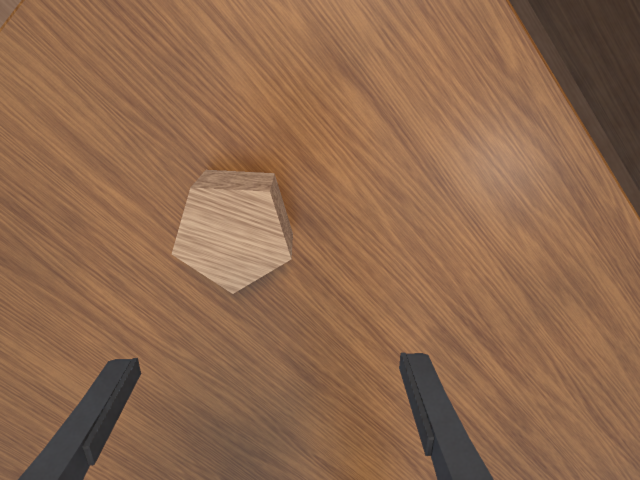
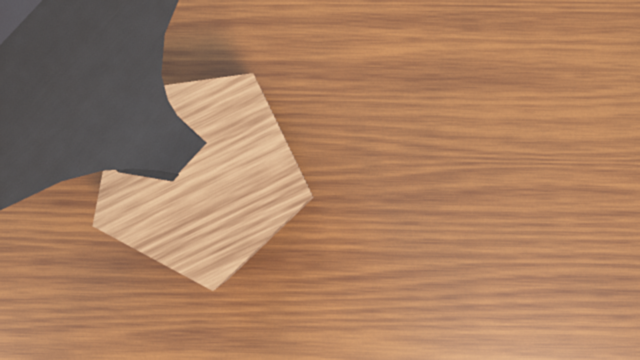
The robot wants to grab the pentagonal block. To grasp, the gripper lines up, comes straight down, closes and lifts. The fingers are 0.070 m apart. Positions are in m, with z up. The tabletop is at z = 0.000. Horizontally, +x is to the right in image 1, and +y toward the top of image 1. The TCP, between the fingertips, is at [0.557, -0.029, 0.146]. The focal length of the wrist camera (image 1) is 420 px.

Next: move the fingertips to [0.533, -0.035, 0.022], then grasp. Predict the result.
It's held firmly, and lifts cleanly.

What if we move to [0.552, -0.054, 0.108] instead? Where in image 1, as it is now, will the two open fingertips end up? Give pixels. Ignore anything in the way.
[176, 349] and [361, 346]

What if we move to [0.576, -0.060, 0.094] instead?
[246, 340] and [414, 336]

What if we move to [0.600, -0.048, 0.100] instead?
[302, 321] and [480, 318]

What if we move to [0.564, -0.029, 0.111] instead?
[199, 295] and [400, 292]
